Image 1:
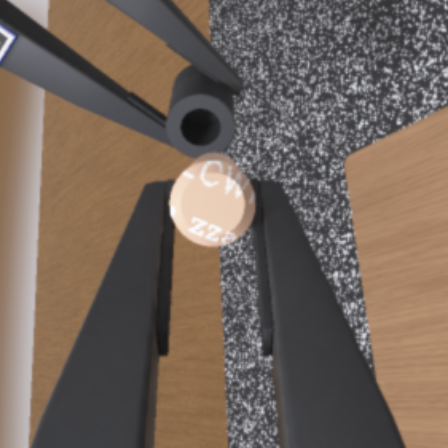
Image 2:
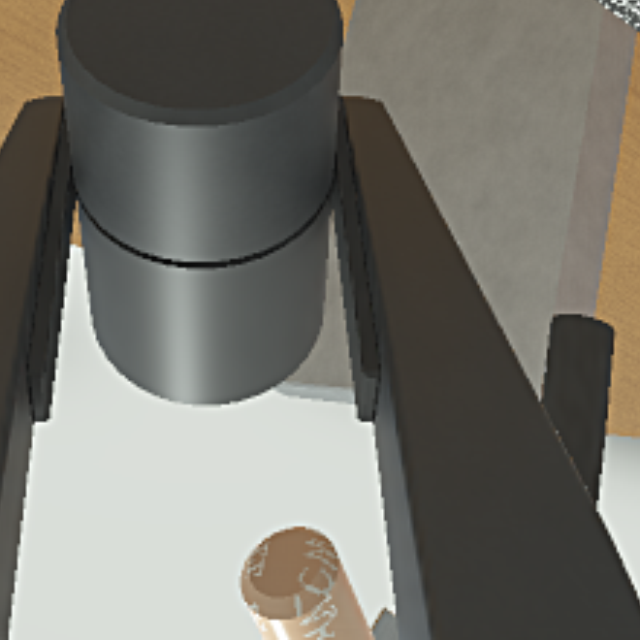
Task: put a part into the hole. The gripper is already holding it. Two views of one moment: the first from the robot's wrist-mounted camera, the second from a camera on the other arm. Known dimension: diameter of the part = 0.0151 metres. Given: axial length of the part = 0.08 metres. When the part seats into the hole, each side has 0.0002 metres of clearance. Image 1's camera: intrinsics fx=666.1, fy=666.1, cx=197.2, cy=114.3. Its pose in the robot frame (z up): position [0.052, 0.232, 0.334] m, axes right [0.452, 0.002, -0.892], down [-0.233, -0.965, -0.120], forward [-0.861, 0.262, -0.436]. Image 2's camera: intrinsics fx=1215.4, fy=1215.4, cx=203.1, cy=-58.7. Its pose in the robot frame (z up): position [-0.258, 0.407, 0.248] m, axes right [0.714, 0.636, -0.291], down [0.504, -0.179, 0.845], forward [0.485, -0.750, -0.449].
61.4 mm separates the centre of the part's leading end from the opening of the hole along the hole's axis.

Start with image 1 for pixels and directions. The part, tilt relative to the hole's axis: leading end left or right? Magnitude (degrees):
1° right
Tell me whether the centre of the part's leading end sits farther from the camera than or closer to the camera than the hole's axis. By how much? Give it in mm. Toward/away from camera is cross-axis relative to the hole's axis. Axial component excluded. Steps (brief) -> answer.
Image 1: leading end at (213, 178), hole at (200, 127)
Image 2: leading end at (284, 562), hole at (207, 301)
Let g be the gap along the axis, d the offset away from image 1's camera, and s the offset to the right in image 1
s ≈ 5.0 mm
In image 1 it looks 14.6 mm out along the axis: 0.37 g + 0.93 d - 0.02 s = 14.6
In image 2 it looks 36.7 mm out along the axis: 0.58 g - 0.47 d - 0.66 s = 36.7
Solving: g = 61.8 mm, d = -8.8 mm
So: 8.8 mm closer
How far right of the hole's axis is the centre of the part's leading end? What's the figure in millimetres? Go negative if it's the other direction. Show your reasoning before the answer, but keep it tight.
Leading end at (213, 178), hole at (200, 127)
Gap along the axis ≈ 61.4 mm
Pushed straight in, it lands at (214, 106)
Its miss has a component of 13.2 px right
Scale that way ≈ 2.61 px/mm
Offset = 13.2 / 2.61 = 5.1 mm
So: 5.1
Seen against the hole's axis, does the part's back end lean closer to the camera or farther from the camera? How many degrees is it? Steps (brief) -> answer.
If it were straight, the part would be seen about 26° from end-on
It's seen about 3° from end-on
Its back end leans 26 - 3 = 23° closer to the camera, so its leading end points farther from the camera
So: 23° closer
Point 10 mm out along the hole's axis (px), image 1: (200, 137)
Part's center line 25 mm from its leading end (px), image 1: (213, 183)
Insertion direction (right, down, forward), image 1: [0.03, -0.36, 0.93]
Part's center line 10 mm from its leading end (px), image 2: (305, 607)
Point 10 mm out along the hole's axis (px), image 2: (208, 352)
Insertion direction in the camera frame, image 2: [-0.02, -0.79, -0.61]
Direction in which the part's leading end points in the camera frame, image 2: [-0.33, -0.86, -0.38]
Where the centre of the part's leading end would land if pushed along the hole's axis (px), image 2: (296, 306)
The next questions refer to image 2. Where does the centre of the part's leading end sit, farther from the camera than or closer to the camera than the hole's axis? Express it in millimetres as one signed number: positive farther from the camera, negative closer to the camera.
-0.4
